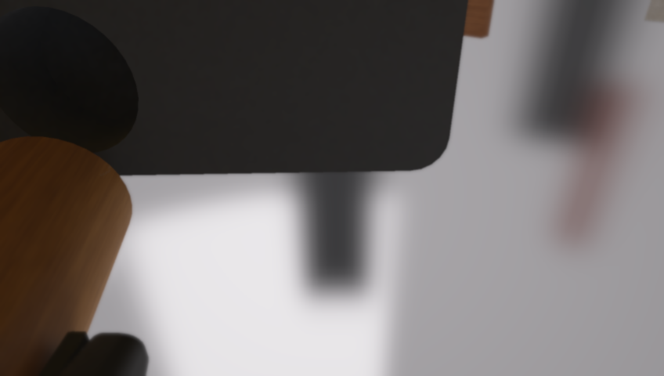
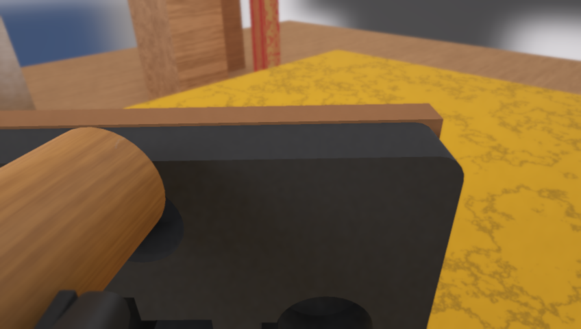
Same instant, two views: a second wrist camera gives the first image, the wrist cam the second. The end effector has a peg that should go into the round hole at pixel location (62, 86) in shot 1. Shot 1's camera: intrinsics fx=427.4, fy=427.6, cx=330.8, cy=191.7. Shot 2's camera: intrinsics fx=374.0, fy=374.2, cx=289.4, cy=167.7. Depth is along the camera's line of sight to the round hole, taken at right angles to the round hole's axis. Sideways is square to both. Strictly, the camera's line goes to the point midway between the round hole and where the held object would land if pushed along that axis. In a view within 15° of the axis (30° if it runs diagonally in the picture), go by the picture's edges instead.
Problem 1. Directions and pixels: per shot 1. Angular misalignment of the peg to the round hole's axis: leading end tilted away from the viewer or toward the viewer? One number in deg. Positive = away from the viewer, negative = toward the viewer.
+6
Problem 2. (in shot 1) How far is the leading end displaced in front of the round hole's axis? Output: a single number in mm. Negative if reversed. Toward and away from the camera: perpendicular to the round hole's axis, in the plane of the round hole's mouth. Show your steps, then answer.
Shot 1: leading end at (59, 195), round hole at (62, 86)
Shot 2: leading end at (111, 180), round hole at (132, 224)
Let g be the gap along the axis, d the offset away from shot 1's camera, and s the offset downward in shot 1
s ≈ 14.0 mm
In shot 1 it looks 12.8 mm out along the axis: 0.58 g + 0.81 d - 0.11 s = 12.8
In shot 2 it looks -6.4 mm out along the axis: 0.69 g - 0.67 d - 0.28 s = -6.4
Solving: g = 8.0 mm, d = 12.0 mm
So: -12.0
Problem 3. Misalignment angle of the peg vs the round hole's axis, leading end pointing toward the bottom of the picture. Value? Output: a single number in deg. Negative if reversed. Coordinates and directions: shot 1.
-7
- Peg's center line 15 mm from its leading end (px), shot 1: (23, 248)
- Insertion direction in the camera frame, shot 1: [0.00, -0.52, 0.86]
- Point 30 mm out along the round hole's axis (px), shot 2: (74, 323)
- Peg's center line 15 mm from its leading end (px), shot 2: (64, 220)
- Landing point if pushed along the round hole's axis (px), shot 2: (125, 163)
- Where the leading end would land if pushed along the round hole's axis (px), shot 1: (80, 174)
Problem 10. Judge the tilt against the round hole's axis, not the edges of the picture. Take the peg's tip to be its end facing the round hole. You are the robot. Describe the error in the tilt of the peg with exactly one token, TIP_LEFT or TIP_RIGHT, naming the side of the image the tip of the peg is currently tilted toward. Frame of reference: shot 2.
TIP_RIGHT
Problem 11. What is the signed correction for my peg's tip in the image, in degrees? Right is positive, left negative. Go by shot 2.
-9°
